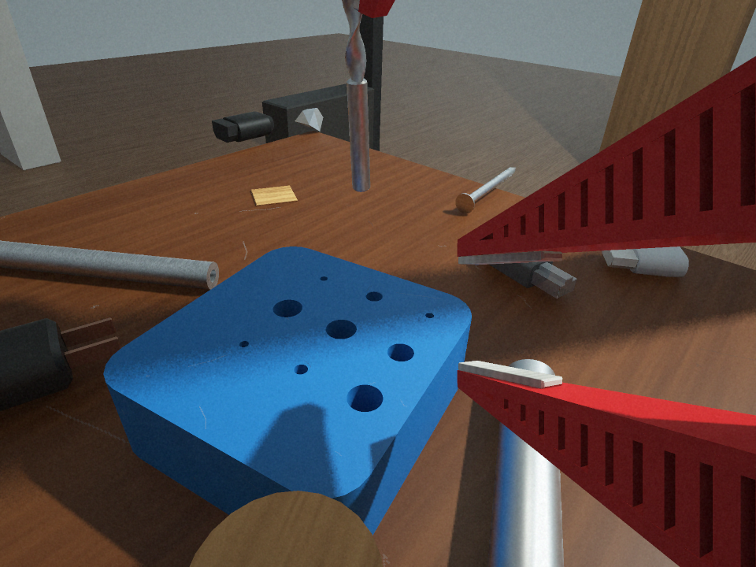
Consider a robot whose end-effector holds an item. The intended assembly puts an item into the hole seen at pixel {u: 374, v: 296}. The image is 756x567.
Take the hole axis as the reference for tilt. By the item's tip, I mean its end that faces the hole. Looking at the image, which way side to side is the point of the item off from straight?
Right

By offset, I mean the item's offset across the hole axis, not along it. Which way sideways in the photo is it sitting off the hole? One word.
left

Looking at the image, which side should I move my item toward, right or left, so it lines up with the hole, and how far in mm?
Right, 4.7 mm

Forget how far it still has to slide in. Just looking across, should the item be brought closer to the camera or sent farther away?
farther away

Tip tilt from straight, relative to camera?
4° away from the camera.

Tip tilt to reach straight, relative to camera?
4° toward the camera.

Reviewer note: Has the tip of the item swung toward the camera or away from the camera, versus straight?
The tip has swung 4° away from the camera.
